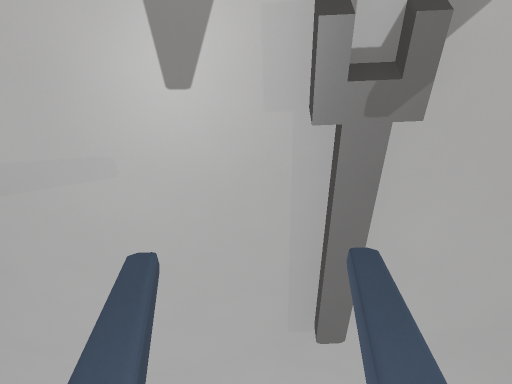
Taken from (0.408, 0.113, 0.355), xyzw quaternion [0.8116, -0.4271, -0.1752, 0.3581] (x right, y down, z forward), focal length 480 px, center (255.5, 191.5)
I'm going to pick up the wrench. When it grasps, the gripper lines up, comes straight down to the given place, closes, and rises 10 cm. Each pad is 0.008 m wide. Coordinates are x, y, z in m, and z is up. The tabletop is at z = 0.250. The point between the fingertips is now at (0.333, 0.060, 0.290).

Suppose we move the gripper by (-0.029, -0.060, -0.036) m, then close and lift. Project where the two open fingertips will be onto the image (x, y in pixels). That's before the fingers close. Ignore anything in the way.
(279, 270) and (397, 267)

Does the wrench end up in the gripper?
Yes
